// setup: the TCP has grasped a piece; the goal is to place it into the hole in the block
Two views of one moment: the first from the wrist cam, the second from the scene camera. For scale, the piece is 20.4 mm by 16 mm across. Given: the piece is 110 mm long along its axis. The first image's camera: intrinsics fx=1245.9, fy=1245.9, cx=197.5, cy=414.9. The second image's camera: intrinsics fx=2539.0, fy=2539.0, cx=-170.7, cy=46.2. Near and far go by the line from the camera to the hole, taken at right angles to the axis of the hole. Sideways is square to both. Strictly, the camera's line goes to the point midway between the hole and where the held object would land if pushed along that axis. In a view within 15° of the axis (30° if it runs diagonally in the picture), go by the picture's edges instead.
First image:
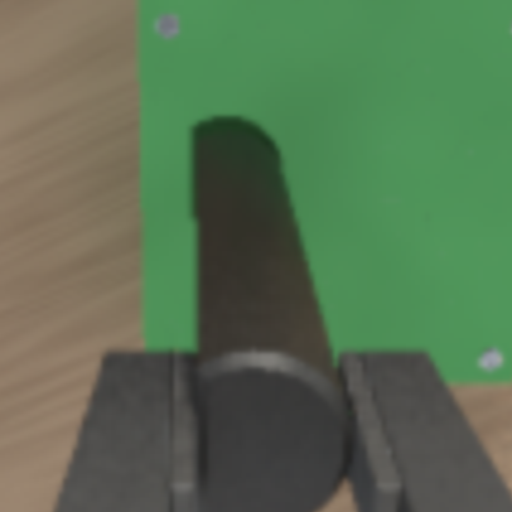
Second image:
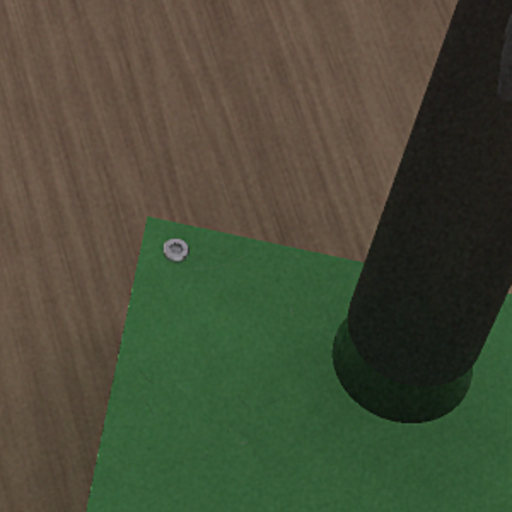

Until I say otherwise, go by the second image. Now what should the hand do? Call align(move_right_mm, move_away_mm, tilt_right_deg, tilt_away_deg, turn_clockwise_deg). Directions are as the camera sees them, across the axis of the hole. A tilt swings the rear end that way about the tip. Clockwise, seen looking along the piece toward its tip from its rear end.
align(0.1, 0.3, 0, 0, 0)
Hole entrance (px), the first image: [225, 173]
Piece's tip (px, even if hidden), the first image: [228, 187]
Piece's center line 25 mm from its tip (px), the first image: [232, 224]
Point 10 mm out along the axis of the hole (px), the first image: [226, 186]
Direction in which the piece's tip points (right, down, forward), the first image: [0.00, -0.41, 0.91]
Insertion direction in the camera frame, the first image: [0.00, -0.41, 0.91]
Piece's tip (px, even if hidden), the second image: [413, 330]
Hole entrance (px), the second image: [402, 360]
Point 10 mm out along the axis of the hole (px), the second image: [414, 329]
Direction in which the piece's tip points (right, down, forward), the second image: [-0.01, 0.57, 0.82]
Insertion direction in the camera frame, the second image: [-0.01, 0.57, 0.82]
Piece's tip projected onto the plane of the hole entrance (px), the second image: [400, 361]
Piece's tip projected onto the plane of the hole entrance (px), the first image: [227, 174]

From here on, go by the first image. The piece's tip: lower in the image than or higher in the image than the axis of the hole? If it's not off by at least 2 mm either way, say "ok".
ok
